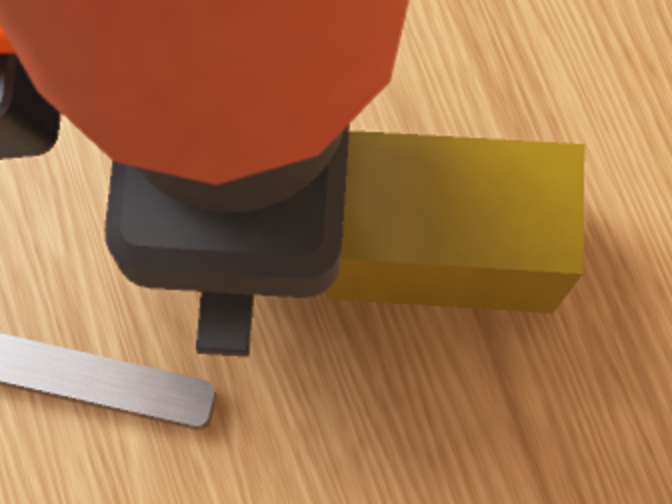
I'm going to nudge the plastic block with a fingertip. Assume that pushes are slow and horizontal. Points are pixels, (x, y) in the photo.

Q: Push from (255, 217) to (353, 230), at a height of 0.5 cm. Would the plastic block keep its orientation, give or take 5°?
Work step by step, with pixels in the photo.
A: In the photo, it goes mostly right.
The center of mass is at (450, 225). Projected to the push's height, it's at (444, 243).
The push's line passes through the center of mass.
Pushing right, through the center of mass, slides it with almost no turn.
Answer: Yes.
